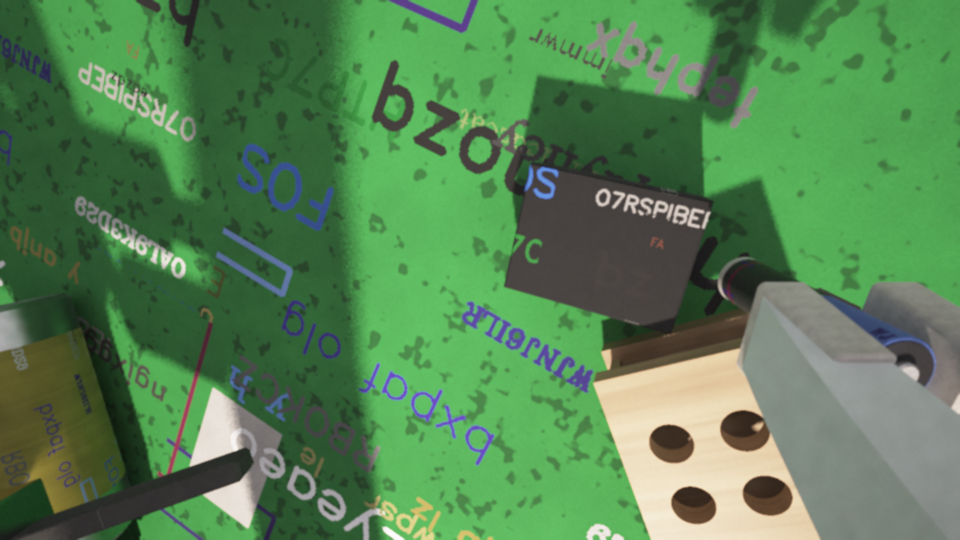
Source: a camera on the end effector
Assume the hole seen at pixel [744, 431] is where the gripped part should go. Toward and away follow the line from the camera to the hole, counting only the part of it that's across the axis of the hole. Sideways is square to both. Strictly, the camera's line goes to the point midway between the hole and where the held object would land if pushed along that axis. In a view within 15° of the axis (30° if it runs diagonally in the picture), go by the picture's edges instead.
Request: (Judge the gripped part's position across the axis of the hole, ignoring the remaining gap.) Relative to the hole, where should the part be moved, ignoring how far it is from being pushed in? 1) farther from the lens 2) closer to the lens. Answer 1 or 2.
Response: 1
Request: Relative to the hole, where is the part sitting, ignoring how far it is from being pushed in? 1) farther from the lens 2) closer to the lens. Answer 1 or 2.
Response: 2
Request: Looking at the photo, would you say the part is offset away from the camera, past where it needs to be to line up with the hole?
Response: No
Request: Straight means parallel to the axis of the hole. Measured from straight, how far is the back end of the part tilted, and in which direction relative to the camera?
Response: 13°, away from the camera
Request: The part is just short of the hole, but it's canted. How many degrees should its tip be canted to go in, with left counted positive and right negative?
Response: -14°
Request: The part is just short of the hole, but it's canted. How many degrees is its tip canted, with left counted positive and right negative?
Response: +14°
